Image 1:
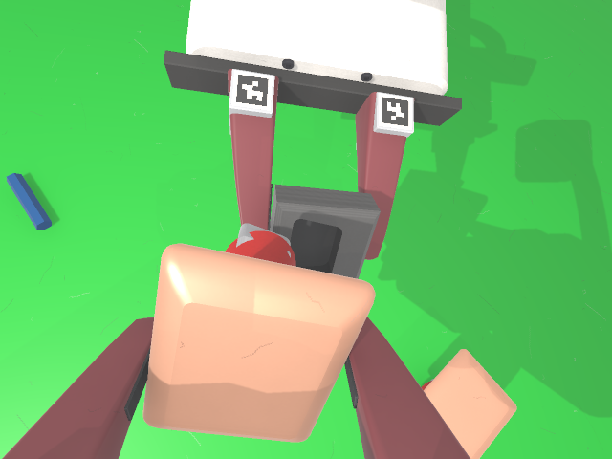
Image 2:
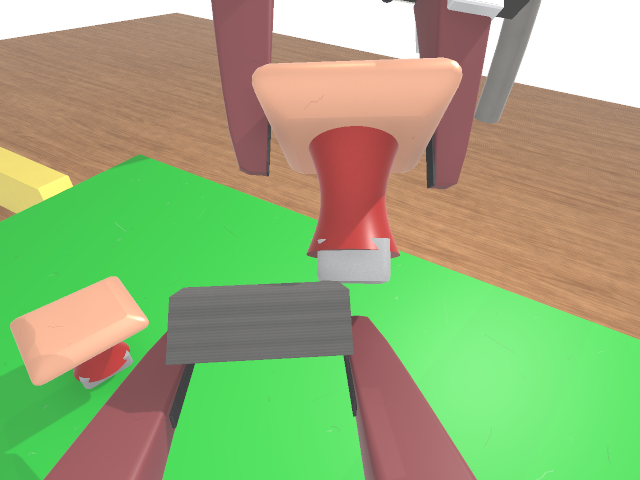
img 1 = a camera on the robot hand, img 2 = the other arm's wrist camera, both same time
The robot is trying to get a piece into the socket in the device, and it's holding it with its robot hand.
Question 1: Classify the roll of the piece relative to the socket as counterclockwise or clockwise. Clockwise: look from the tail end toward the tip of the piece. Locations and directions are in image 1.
clockwise
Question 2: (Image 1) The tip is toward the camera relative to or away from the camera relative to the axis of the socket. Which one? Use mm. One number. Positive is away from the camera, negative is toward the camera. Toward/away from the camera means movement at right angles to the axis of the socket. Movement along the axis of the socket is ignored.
-1
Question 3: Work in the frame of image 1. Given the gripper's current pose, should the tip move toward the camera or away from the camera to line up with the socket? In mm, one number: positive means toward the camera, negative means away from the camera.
-1
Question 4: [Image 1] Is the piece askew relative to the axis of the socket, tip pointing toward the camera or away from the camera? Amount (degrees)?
away, 6°
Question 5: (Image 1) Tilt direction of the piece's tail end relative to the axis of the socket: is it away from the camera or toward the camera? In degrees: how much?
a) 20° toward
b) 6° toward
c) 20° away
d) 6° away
b
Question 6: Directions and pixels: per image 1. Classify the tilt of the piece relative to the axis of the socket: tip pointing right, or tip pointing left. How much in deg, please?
right, 2°
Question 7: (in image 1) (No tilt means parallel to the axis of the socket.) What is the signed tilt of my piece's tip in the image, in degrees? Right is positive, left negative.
2°
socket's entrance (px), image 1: (313, 252)
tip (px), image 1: (259, 259)
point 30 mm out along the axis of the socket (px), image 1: (325, 311)
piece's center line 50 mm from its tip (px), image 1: (248, 370)
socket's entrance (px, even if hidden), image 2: (280, 291)
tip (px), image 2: (352, 282)
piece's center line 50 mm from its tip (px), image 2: (353, 116)
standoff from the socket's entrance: 2 mm
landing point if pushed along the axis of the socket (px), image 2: (353, 289)
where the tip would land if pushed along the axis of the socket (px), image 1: (259, 255)
